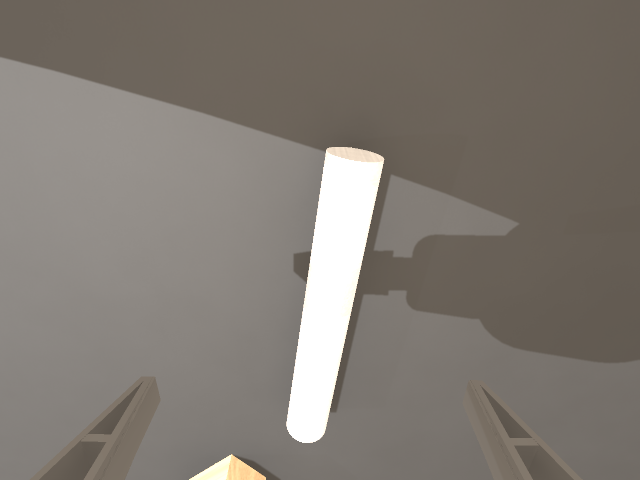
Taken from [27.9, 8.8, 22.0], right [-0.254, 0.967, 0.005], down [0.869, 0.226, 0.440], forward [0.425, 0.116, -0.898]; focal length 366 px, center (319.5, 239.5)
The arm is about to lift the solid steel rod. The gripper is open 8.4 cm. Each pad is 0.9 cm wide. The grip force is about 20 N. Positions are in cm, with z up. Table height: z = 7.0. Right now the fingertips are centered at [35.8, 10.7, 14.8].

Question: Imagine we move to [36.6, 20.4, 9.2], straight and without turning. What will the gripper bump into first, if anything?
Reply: Nothing
